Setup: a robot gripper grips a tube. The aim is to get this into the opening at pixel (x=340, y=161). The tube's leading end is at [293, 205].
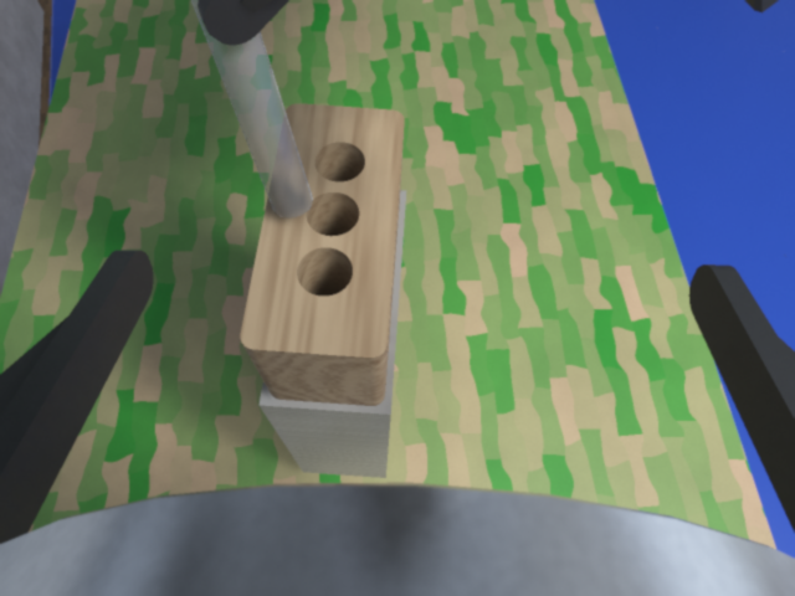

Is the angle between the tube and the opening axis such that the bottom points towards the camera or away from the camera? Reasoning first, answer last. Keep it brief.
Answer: If it were straight, the tube would be seen about 36° from end-on
It's seen about 53° from end-on
Its top leans 53 - 36 = 17° away from the camera, so its bottom points towards the camera
Answer: towards
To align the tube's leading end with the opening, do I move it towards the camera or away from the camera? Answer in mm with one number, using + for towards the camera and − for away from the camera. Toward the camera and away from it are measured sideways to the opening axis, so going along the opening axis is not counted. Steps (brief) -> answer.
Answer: Bottom at [293, 205], opening at [340, 161]
Gap along the axis ≈ 2.4 mm
Pushed straight in, it lands at [295, 211]
Its miss has a component of 43.9 px towards the camera
Scale that way ≈ 3.12 px/mm
Offset = 43.9 / 3.12 = 14.1 mm
Answer: -14.1
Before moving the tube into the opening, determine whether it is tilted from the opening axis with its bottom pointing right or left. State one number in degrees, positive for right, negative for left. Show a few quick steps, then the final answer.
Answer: Bottom at [293, 205]
30 mm back along its center line: [255, 96]
If it were straight, that would be at [274, 119]
The difference has a component of 17.7 px left
At about 4.91 px/mm, that's 17.7 / 4.91 = 3.6 mm
Its top leans asin(3.6 / 30) = 7° that way, so its bottom points right
Answer: 7
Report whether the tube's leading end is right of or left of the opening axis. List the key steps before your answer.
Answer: Bottom at [293, 205], opening at [340, 161]
Gap along the axis ≈ 2.4 mm
Pushed straight in, it lands at [295, 211]
Its miss has a component of 51.7 px left
Scale that way ≈ 3.88 px/mm
Offset = 51.7 / 3.88 = 13.3 mm
Answer: left
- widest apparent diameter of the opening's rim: 51 px
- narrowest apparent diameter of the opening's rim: 40 px
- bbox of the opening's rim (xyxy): [314, 142, 365, 181]
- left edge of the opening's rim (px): [314, 164]
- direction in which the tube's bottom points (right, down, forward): [0.14, 0.65, 0.75]
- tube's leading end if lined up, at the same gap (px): [339, 155]
